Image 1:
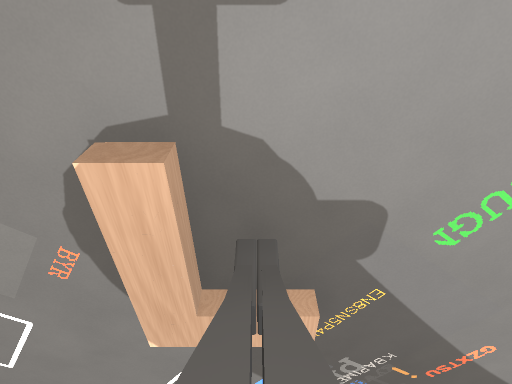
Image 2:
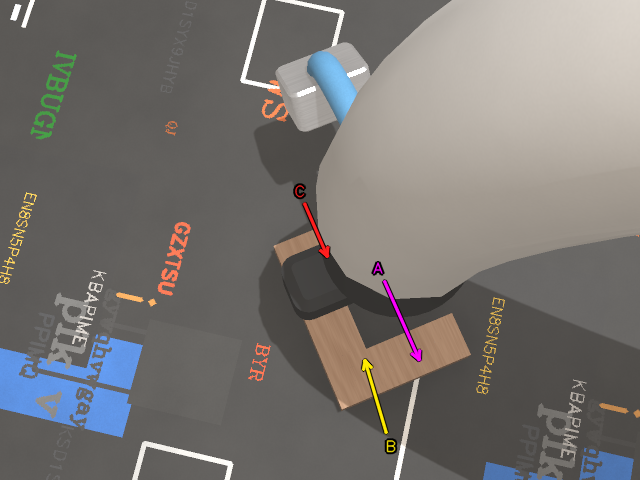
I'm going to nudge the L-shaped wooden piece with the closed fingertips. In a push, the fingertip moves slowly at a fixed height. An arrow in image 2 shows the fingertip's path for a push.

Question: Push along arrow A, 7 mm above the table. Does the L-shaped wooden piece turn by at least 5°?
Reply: Yes.

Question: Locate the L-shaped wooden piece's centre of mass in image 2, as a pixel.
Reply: [358, 330]
